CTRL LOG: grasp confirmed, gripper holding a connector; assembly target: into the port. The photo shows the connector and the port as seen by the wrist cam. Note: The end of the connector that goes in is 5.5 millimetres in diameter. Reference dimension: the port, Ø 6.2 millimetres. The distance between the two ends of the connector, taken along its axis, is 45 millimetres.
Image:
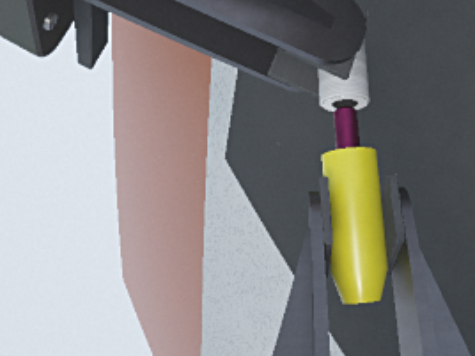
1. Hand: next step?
Swing the connector's back end 4° toward the viewer, pivoting on its tip. Shift the connector 1.4 mm toward the viewer. Then guide it straight in.
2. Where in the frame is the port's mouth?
(344, 103)
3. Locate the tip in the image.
(344, 108)
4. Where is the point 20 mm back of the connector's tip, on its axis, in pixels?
(352, 192)
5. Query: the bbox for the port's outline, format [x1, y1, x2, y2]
[331, 99, 358, 108]
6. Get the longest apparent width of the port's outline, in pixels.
27
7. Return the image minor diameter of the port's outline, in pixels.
9
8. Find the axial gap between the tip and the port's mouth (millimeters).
0.5
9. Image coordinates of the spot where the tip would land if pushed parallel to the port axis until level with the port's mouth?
(344, 106)
